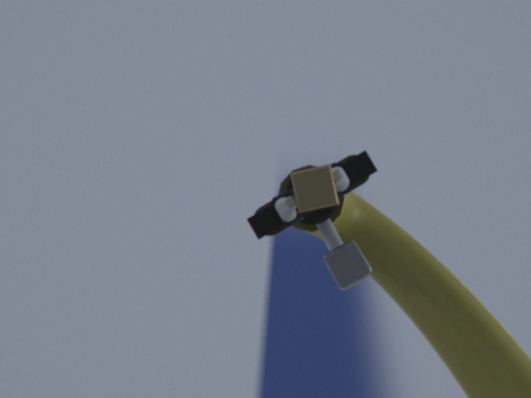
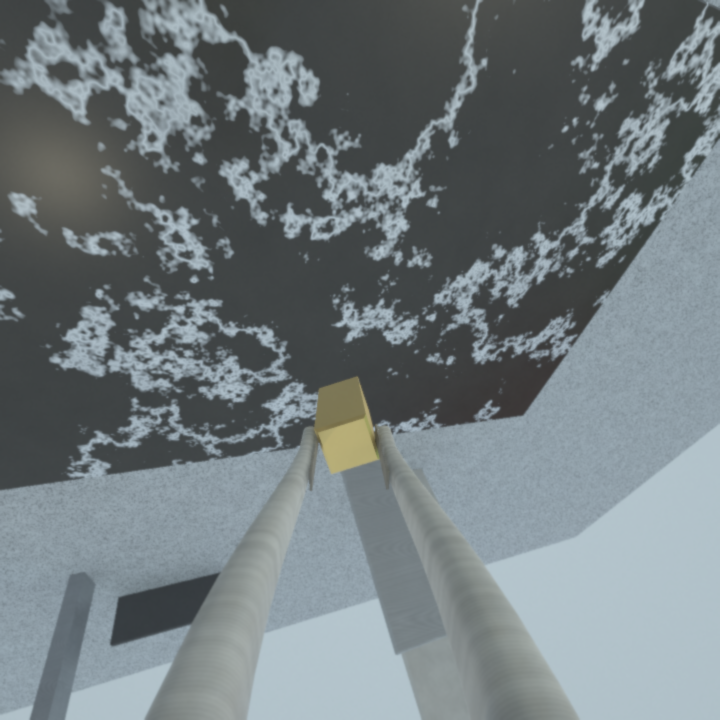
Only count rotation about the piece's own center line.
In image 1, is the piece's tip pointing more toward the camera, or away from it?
toward
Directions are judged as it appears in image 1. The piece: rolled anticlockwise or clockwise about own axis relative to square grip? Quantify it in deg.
clockwise, 18°
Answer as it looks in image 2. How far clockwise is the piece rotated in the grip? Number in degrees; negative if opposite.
-18
